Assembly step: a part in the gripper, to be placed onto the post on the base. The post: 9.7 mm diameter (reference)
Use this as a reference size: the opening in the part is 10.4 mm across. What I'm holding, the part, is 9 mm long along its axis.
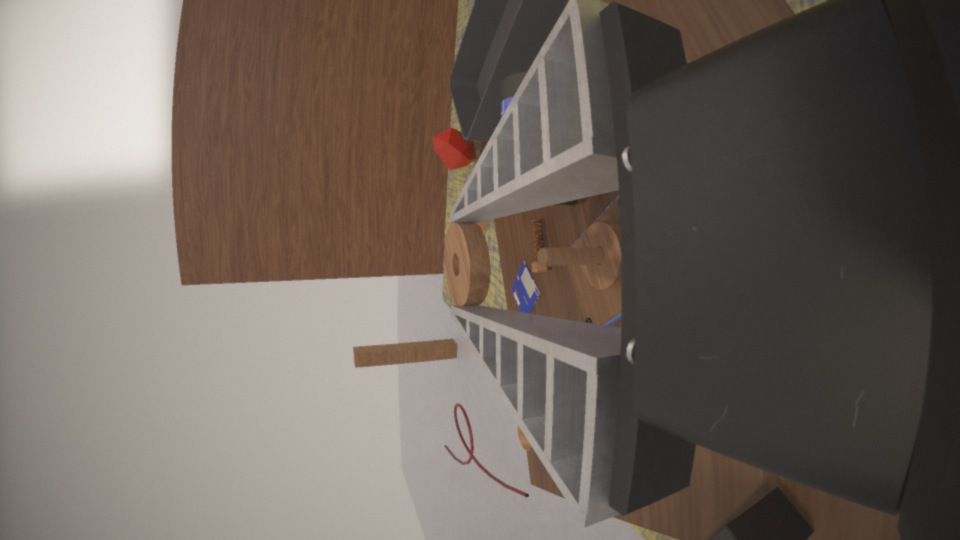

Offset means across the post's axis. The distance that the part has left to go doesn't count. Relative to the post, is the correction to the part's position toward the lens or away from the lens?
Away from the lens

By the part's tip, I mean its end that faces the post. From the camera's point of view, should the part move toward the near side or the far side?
Toward the far side.

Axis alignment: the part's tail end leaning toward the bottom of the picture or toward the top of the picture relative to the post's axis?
Down

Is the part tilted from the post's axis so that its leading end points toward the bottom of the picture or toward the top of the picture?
Up

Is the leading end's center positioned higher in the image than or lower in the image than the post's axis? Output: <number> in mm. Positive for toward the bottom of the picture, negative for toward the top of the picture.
2

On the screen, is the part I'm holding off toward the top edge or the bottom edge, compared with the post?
bottom

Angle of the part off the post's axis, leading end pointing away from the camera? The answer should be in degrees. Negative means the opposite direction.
0

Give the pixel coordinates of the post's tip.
(539, 257)

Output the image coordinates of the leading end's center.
(474, 263)

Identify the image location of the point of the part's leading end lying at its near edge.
(490, 263)

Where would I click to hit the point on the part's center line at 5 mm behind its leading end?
(464, 264)

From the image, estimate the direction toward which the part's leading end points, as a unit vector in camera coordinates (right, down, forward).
[0.94, -0.08, 0.33]

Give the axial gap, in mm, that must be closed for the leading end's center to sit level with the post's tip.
39 mm

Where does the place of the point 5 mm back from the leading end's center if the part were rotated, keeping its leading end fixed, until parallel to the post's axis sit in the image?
(464, 263)

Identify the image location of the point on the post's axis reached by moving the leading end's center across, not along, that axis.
(467, 259)

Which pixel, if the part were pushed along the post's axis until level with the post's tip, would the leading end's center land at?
(550, 260)

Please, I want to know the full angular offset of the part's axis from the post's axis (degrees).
2
